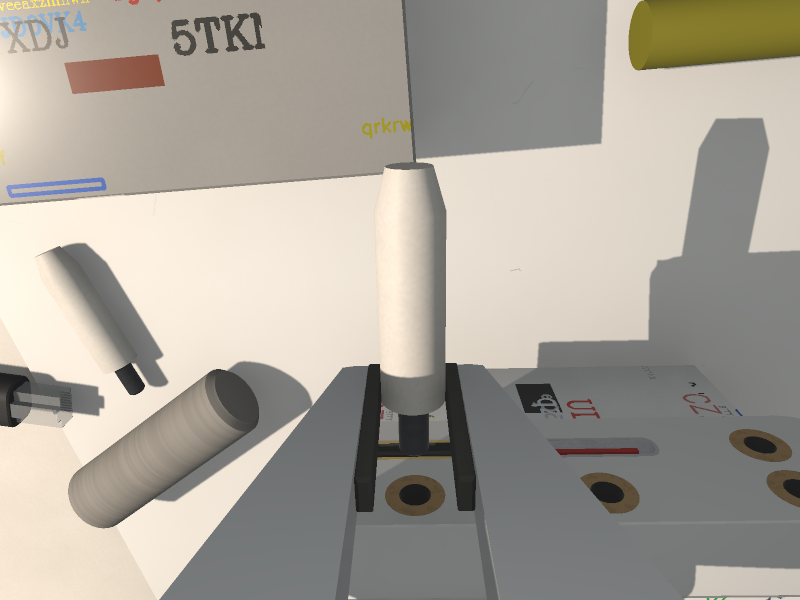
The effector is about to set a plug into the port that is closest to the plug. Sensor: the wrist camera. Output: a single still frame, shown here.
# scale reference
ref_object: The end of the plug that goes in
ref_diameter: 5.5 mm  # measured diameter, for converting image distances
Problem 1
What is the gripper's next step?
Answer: It's lined up and straight, so push it straight in.
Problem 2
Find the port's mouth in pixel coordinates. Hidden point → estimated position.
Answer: [415, 494]
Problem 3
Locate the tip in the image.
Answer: [414, 449]
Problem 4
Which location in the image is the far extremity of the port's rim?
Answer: [414, 484]
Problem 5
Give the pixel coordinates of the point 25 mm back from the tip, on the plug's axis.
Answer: [412, 325]
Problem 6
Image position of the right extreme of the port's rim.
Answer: [431, 494]
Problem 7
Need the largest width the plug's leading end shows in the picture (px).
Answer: 21
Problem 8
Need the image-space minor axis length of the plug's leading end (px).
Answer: 13
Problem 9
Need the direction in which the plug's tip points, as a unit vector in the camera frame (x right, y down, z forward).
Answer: [0.02, 0.93, 0.37]
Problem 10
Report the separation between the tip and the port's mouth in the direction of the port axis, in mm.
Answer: 10.3
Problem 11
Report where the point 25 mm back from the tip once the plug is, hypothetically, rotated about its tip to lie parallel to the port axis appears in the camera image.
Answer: [411, 325]
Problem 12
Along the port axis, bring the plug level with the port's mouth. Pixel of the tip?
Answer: [415, 494]
